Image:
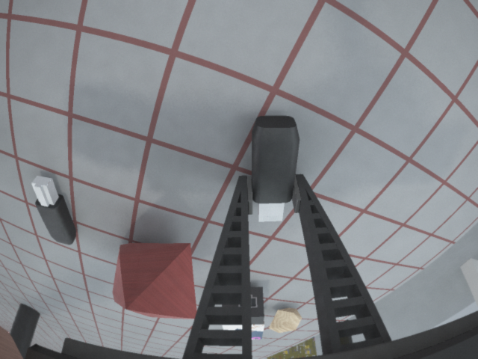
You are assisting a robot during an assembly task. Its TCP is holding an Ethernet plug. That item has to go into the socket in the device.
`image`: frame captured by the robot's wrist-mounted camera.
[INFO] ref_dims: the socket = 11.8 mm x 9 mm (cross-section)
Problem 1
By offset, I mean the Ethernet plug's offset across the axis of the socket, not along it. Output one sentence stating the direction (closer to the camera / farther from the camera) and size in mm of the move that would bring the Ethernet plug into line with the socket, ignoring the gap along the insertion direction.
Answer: Move it 10.5 mm closer to the camera.
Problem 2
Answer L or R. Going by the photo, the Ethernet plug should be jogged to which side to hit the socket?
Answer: L
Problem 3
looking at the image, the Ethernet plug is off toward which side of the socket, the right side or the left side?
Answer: the right side
